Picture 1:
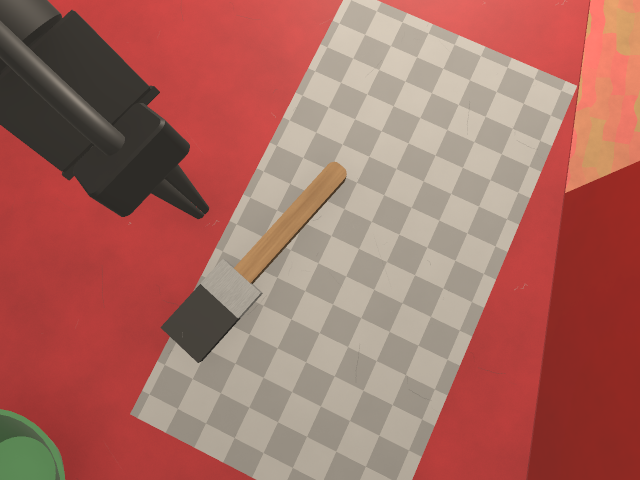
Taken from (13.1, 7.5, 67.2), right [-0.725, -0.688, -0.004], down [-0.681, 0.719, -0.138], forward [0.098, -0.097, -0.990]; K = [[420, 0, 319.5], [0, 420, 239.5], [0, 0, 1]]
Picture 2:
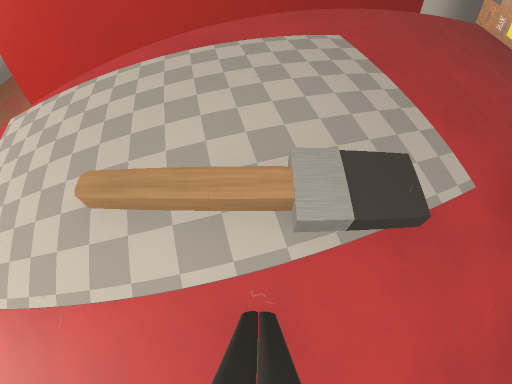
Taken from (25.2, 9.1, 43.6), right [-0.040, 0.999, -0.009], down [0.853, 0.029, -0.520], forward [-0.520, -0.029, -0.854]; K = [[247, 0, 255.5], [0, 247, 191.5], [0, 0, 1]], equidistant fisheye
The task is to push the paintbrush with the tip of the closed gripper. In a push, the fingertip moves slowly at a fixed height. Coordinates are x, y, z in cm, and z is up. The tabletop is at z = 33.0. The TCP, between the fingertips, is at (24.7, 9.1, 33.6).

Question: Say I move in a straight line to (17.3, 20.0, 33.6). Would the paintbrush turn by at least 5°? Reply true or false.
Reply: true
